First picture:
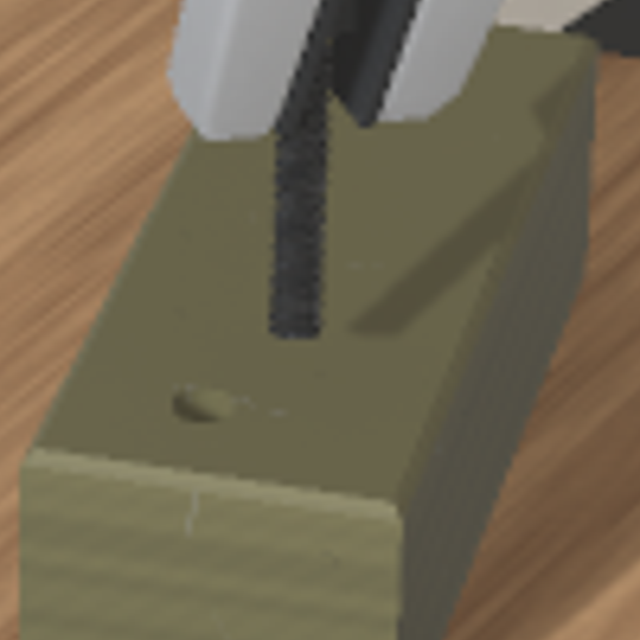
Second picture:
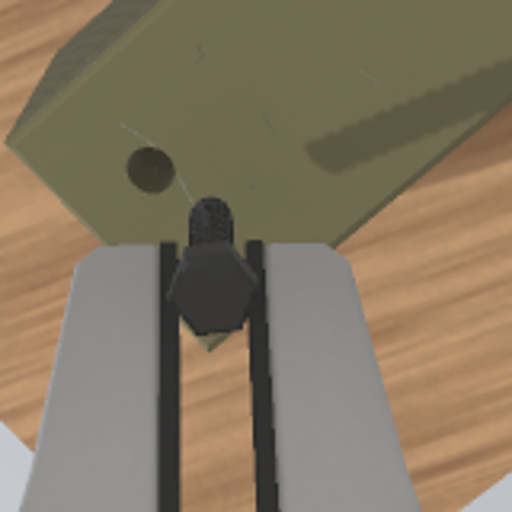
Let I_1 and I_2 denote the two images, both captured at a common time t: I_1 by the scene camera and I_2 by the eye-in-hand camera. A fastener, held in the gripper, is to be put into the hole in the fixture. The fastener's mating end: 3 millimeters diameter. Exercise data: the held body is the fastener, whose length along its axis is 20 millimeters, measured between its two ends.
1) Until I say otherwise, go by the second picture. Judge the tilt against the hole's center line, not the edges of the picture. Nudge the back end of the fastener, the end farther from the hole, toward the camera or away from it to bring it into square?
Away from it

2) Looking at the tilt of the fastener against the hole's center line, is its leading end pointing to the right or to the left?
left

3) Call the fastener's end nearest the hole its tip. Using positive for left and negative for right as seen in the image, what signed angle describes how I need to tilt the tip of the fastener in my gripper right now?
-4°
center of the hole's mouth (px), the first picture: (203, 405)
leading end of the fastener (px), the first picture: (295, 333)
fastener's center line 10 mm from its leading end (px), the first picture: (302, 152)
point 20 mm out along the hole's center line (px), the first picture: (211, 85)
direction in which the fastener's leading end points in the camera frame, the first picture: [-0.05, 0.98, 0.21]
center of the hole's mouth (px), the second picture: (150, 170)
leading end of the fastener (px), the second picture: (211, 218)
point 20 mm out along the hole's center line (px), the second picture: (87, 317)
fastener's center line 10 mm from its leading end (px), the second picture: (212, 254)
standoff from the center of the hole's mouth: 3.8 mm
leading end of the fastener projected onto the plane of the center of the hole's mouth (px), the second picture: (220, 192)
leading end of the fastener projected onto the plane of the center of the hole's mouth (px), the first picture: (293, 392)

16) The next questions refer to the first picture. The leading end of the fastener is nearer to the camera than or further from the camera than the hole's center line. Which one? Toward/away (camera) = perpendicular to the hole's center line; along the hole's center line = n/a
further
